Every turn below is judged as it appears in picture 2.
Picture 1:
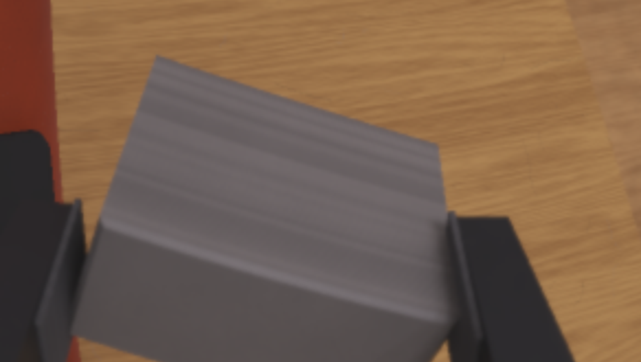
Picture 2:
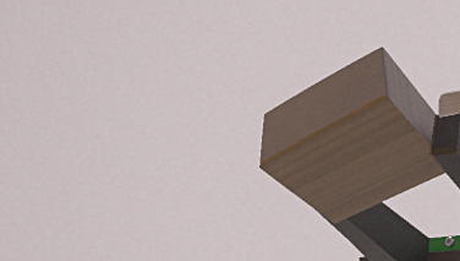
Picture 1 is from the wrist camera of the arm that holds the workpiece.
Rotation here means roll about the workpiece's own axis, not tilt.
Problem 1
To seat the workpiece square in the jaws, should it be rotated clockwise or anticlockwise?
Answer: clockwise

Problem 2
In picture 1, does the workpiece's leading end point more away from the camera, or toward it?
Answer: away

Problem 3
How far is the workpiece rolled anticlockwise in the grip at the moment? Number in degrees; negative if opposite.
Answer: 17
